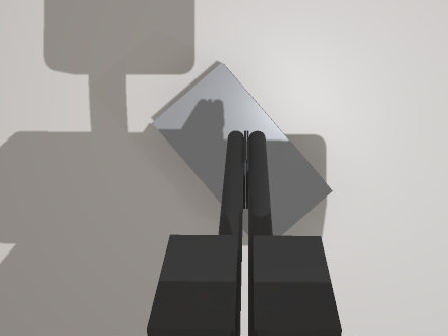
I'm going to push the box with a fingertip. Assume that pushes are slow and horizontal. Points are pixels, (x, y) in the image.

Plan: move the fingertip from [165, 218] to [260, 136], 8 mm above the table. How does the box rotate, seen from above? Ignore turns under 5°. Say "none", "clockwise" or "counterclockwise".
none
